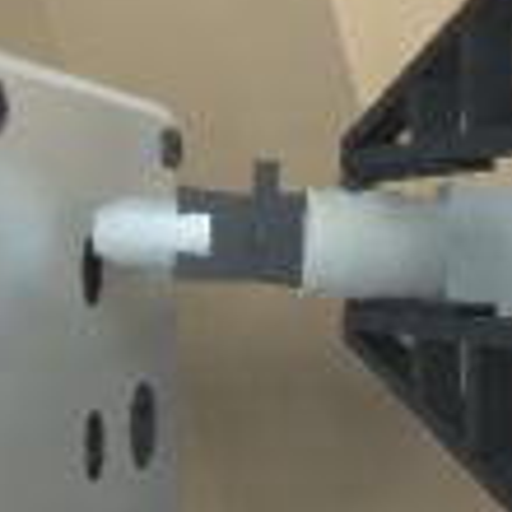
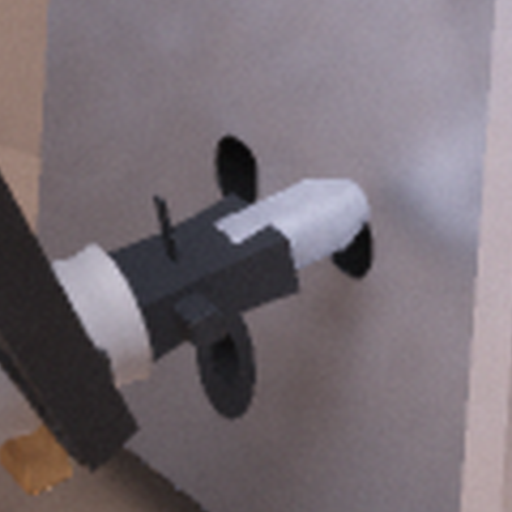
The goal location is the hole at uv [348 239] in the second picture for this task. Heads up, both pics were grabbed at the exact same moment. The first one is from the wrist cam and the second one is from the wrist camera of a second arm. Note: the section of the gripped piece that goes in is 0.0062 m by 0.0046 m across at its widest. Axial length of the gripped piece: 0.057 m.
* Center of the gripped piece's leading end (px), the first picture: (94, 230)
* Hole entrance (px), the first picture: (92, 271)
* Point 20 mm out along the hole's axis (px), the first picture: (300, 269)
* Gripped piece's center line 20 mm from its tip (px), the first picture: (313, 241)
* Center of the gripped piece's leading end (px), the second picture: (356, 199)
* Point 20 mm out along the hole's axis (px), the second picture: (100, 282)
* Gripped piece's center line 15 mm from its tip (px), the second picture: (169, 287)
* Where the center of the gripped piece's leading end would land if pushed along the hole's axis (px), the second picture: (379, 195)
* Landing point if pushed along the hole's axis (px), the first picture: (74, 230)
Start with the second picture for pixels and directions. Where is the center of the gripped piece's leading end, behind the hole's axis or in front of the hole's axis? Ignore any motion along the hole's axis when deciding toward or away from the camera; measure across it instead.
In front
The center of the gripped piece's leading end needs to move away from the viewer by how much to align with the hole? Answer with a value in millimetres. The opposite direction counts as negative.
5.2
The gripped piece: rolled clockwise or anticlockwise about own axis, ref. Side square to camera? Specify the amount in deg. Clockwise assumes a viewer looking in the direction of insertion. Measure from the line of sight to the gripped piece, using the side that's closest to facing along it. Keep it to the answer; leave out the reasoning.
32 degrees clockwise
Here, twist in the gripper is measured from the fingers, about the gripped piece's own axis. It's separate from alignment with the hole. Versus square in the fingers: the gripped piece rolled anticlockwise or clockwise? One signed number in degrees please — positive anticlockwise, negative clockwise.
-3
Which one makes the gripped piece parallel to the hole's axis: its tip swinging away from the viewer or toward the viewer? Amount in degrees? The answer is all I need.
10 degrees away
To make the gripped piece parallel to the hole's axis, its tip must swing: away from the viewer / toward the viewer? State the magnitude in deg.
10 degrees away
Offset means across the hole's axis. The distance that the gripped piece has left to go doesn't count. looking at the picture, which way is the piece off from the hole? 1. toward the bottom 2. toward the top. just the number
2
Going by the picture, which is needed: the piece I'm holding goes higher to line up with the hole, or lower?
lower
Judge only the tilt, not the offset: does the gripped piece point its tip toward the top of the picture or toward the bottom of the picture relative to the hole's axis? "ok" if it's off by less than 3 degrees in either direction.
Up
